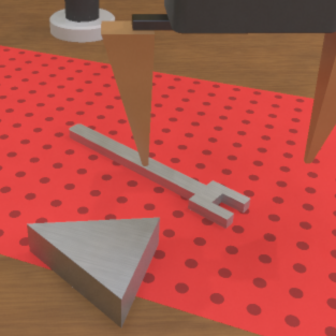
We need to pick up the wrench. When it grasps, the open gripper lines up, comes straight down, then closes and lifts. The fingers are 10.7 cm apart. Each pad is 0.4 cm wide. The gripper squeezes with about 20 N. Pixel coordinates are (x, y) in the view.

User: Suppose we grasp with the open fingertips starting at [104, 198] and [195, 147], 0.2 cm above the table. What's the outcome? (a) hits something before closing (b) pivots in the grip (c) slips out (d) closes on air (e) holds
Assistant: e
